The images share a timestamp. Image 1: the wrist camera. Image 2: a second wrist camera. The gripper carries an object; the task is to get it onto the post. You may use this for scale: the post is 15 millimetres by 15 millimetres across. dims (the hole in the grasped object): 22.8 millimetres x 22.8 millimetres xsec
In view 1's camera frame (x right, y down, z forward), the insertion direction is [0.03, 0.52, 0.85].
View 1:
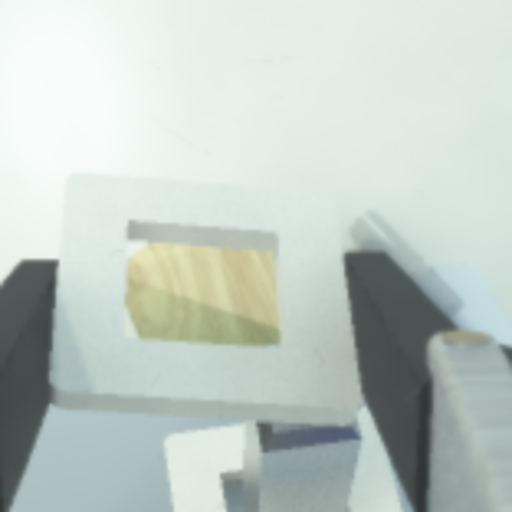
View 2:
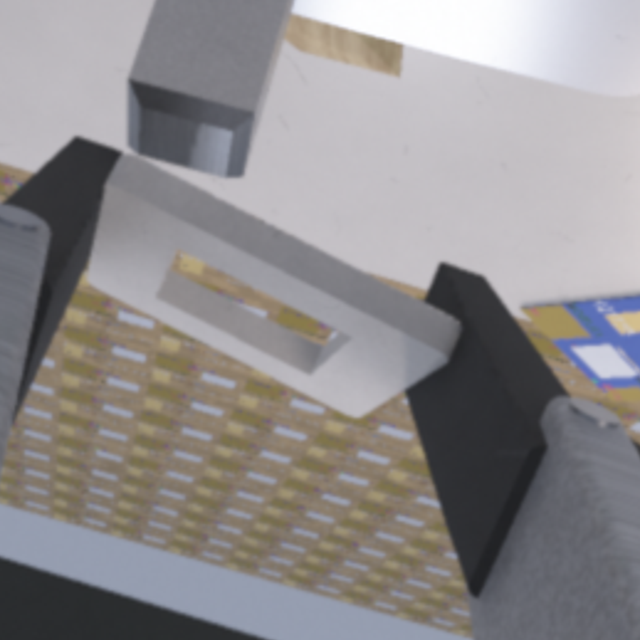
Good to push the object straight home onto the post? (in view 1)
No. Swing the object's back end 9° to the left and 8° toward the viewer, pivoting on its leading end. Twist it 7° anticlockwise, as seen from its back end. Shift the object 15.4 mm to the right and 10.0 mm toward the viewer. Then push it straight on.
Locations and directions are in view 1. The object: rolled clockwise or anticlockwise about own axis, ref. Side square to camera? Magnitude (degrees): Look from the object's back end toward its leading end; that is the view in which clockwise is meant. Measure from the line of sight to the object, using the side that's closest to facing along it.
10° anticlockwise
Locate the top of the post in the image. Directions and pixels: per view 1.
(303, 395)
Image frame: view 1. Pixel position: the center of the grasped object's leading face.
(201, 301)
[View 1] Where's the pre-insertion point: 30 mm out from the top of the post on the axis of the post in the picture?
(316, 279)
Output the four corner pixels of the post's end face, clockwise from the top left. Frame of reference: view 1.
(260, 368), (331, 358), (347, 422), (273, 433)
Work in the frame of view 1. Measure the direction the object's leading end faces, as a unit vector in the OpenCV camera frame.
[-0.13, 0.63, 0.77]
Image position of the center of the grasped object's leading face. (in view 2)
(262, 286)
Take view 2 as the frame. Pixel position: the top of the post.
(183, 143)
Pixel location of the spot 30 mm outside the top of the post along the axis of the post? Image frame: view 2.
(111, 372)
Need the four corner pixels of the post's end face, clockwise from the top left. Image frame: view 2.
(139, 106), (232, 131), (225, 178), (138, 155)
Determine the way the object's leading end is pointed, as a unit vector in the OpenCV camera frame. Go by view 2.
[0.42, -0.86, 0.29]
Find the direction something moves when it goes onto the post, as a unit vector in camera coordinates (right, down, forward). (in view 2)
[0.24, -0.88, 0.40]
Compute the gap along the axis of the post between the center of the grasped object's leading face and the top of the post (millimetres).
9.3
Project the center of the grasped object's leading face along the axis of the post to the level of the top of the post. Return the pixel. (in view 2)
(279, 222)
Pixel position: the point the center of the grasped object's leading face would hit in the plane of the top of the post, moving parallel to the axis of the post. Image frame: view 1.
(202, 335)
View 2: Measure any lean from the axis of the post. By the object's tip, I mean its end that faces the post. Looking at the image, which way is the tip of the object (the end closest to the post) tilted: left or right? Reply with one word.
right
